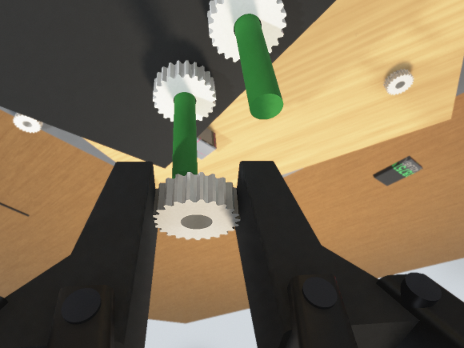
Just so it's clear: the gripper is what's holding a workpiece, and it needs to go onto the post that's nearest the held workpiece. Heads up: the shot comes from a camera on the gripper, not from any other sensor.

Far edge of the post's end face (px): [185, 185]
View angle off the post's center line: 55°
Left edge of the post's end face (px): [171, 178]

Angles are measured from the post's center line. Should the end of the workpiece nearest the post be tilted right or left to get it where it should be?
left

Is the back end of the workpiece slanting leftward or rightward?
It slants leftward.
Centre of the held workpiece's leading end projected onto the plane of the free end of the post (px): [196, 174]
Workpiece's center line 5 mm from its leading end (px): [196, 213]

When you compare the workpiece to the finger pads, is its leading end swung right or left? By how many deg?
2° right
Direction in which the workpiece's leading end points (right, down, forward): [-0.03, -0.81, 0.58]
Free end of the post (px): [184, 178]

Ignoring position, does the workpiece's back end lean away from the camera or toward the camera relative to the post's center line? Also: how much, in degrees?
0°

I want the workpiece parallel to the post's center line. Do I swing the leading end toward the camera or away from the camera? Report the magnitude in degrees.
0°

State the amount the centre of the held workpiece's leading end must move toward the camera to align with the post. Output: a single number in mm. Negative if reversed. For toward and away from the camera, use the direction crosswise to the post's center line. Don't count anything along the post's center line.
-2

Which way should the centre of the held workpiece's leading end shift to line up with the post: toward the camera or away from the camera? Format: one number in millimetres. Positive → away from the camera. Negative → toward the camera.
2
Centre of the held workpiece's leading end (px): [196, 196]
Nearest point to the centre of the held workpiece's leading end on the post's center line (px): [185, 200]
